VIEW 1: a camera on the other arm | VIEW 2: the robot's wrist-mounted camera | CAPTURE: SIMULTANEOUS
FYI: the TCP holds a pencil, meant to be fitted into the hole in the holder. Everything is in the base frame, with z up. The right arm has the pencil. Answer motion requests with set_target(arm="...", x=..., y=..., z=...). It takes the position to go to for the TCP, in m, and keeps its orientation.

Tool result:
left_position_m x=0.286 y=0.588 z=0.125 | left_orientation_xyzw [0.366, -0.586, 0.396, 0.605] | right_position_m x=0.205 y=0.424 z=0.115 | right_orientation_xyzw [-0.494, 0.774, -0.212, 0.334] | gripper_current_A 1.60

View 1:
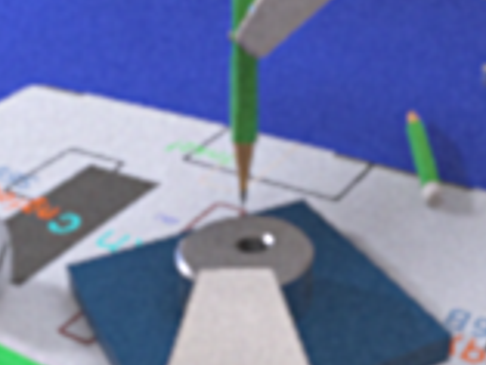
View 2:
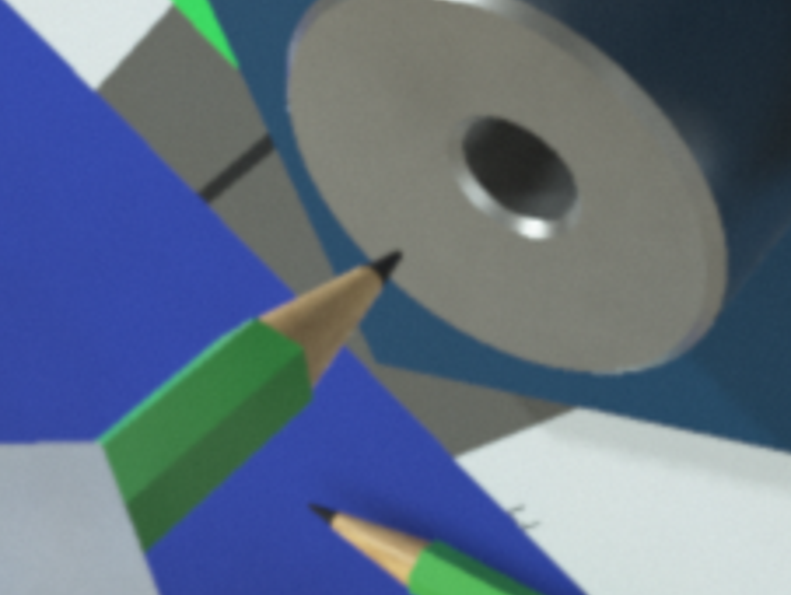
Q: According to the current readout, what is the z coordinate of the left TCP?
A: 0.125 m

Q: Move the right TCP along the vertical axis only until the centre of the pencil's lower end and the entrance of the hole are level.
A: set_target(arm="right", x=0.205, y=0.424, z=0.098)

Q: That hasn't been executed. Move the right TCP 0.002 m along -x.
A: set_target(arm="right", x=0.203, y=0.424, z=0.115)
